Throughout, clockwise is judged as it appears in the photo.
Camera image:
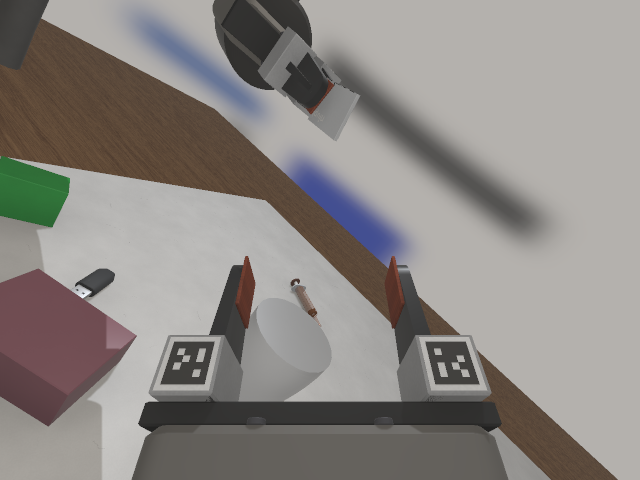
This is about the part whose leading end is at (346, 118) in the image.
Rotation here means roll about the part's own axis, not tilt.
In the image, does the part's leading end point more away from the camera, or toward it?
Toward

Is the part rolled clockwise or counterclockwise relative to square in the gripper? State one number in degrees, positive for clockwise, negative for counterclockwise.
-12
